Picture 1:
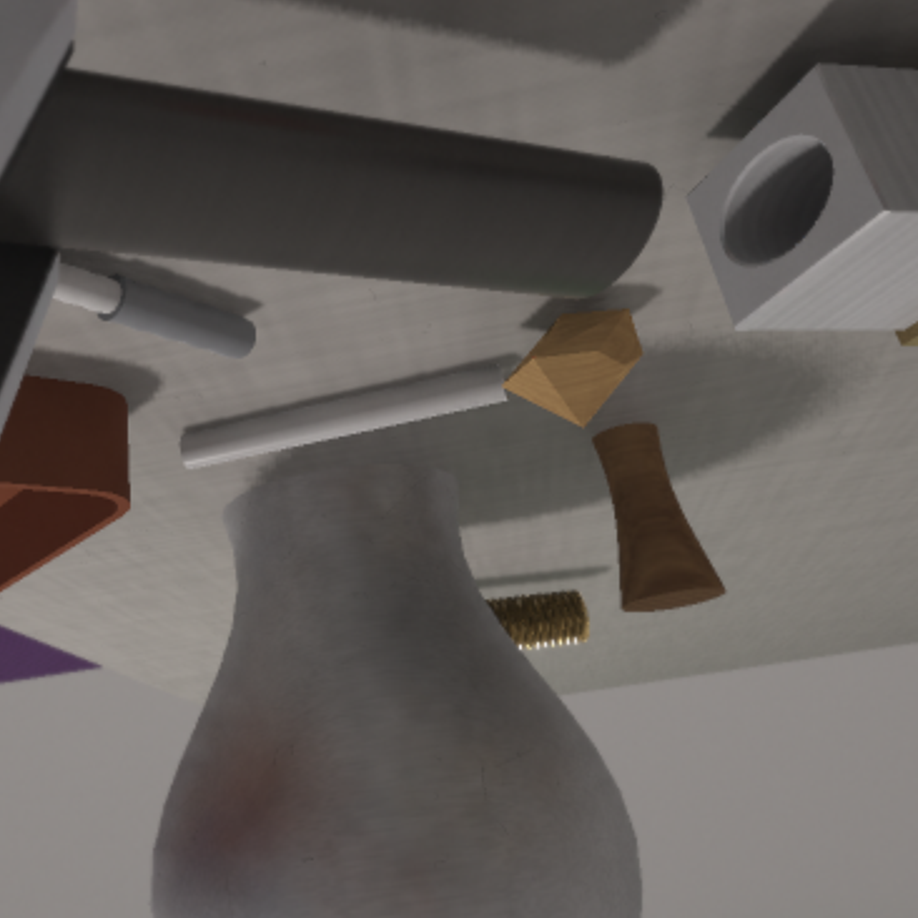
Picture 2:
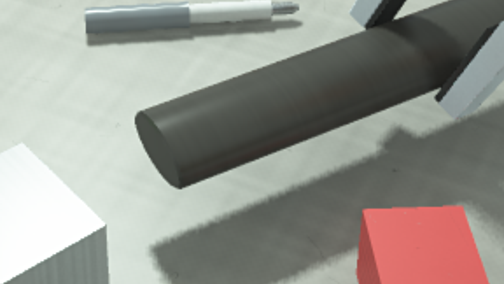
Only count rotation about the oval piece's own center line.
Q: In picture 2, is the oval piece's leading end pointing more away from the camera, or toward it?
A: toward

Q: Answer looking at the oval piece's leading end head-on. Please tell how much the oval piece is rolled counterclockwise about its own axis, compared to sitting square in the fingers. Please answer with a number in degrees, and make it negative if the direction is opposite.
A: 11
